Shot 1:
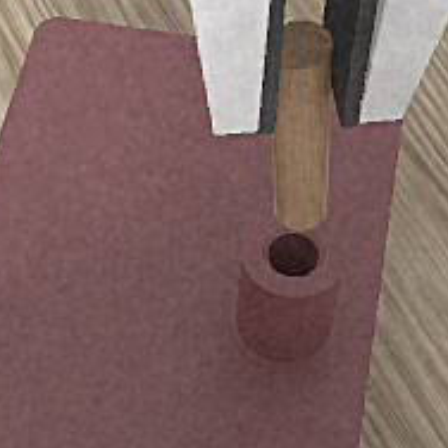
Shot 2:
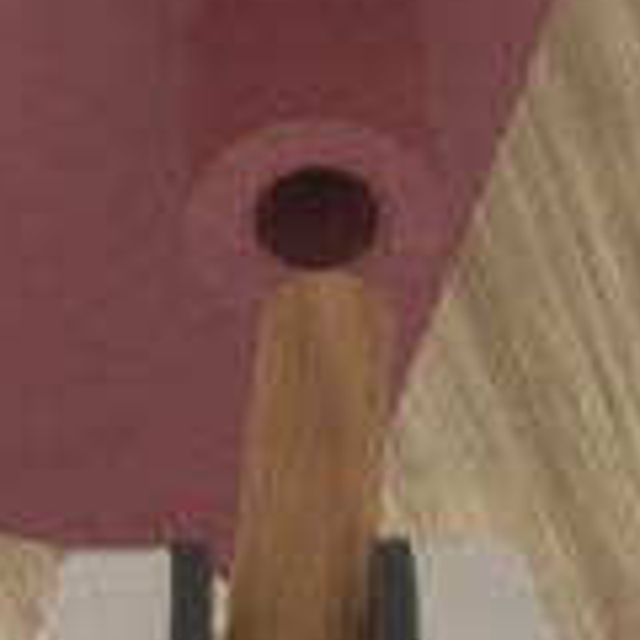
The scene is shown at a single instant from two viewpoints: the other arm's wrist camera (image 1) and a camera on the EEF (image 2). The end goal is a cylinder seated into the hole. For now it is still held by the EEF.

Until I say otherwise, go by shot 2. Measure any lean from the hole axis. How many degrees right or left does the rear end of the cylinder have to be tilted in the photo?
5° right.
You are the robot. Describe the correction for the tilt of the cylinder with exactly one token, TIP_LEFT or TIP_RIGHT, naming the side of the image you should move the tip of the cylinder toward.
TIP_LEFT
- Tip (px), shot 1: (301, 208)
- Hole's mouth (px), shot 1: (293, 251)
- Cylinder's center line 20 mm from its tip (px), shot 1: (300, 129)
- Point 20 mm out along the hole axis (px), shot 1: (304, 180)
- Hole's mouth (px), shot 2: (317, 228)
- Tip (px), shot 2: (327, 324)
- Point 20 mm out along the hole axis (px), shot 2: (327, 413)
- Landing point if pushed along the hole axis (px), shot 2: (321, 220)
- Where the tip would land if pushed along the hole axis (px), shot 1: (295, 248)
